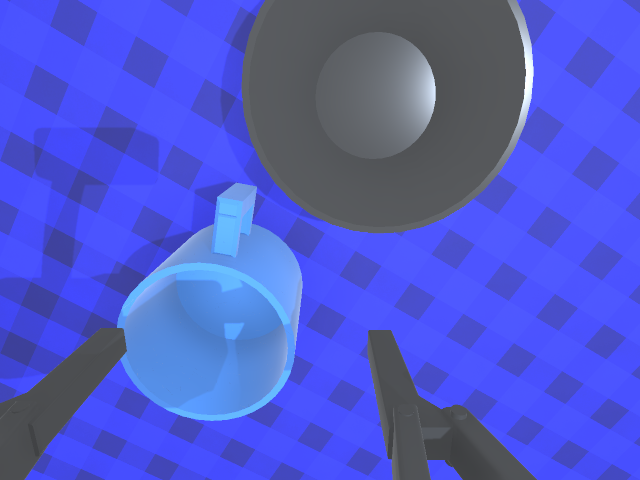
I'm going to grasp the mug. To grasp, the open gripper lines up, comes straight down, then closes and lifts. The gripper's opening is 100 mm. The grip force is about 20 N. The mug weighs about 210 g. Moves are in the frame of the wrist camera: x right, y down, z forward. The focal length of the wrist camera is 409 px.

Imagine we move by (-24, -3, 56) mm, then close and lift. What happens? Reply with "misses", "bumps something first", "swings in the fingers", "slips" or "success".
success

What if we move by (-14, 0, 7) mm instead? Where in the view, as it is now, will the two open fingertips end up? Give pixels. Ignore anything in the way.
(100, 336) and (333, 337)

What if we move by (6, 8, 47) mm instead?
(179, 333) and (369, 335)

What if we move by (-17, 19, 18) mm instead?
(107, 371) and (325, 373)

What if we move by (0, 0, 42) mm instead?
(163, 320) and (358, 321)
